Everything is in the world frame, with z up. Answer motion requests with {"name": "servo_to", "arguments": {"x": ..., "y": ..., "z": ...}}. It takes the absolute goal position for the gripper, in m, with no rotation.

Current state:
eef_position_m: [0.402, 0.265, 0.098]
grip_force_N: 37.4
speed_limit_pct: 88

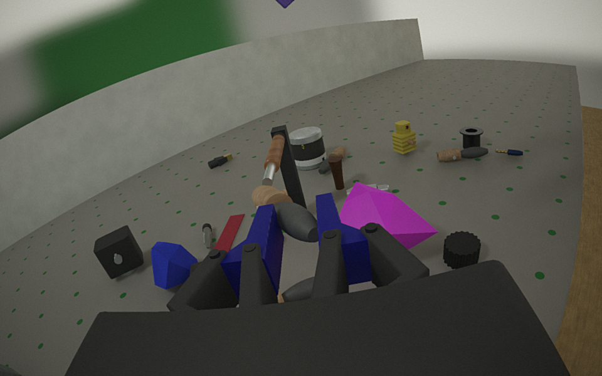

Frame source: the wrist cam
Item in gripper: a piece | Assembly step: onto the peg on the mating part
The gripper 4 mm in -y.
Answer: {"name": "servo_to", "arguments": {"x": 0.402, "y": 0.261, "z": 0.098}}
